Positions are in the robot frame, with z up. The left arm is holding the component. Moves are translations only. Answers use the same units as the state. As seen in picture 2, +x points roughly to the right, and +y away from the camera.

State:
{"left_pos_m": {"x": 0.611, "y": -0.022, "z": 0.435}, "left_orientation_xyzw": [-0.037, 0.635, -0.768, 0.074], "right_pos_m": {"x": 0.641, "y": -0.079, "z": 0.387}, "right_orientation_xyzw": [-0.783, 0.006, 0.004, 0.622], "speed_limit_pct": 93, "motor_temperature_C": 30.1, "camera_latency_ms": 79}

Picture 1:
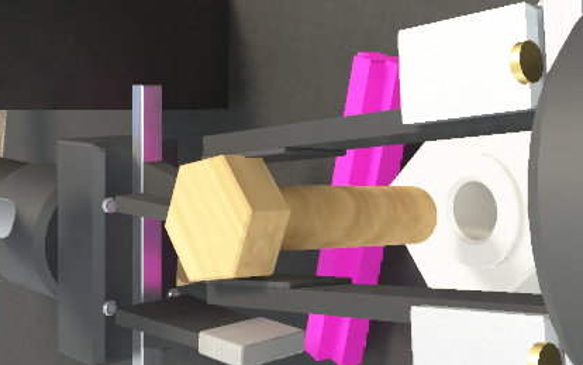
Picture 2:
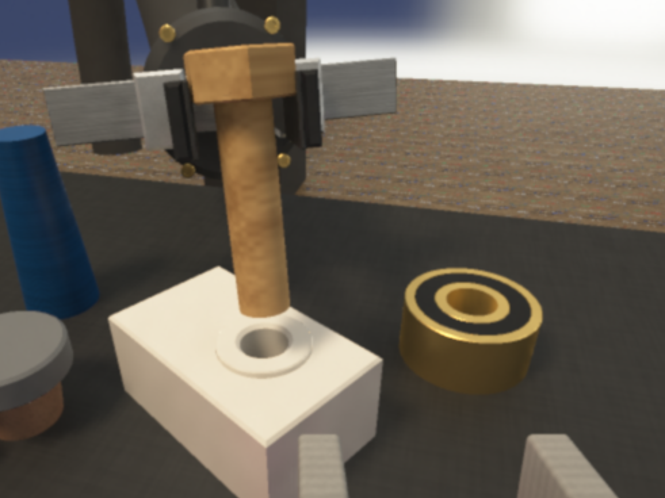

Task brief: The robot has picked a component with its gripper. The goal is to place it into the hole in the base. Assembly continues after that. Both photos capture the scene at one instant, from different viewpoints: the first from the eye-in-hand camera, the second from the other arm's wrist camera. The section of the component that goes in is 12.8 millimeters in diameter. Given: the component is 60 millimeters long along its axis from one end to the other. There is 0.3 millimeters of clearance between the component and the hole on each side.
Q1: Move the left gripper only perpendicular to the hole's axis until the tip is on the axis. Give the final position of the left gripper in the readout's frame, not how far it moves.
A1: {"x": 0.610, "y": -0.018, "z": 0.435}
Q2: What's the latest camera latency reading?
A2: 79 ms
